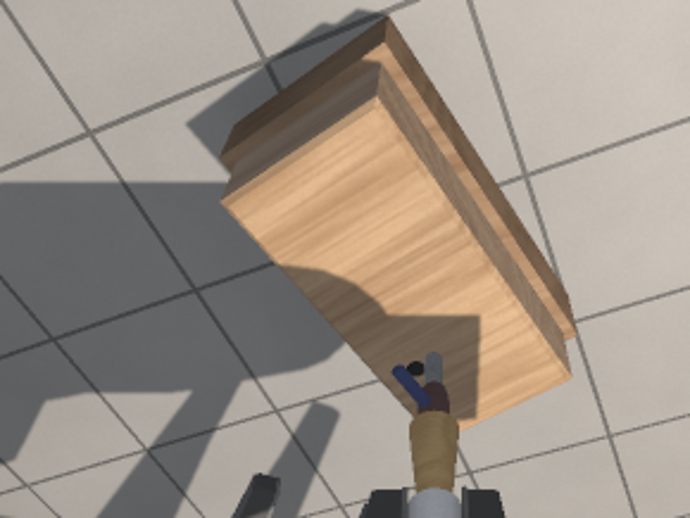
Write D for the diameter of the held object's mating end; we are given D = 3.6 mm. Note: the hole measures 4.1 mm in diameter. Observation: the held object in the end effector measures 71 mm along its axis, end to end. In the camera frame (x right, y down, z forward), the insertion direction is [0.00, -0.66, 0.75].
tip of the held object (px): (433, 358)
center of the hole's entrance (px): (416, 368)
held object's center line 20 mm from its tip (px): (434, 421)

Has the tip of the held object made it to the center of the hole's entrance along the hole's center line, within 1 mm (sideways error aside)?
yes
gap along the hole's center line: 0 mm
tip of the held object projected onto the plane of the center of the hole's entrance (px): (433, 358)
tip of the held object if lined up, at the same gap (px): (416, 369)

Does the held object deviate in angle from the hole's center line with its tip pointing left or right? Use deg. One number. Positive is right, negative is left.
0

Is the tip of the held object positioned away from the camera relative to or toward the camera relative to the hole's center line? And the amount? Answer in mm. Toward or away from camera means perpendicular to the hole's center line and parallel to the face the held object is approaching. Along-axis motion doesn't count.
toward, 3 mm

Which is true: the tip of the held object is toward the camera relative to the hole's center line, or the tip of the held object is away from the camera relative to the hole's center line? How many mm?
toward, 3 mm
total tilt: 2°
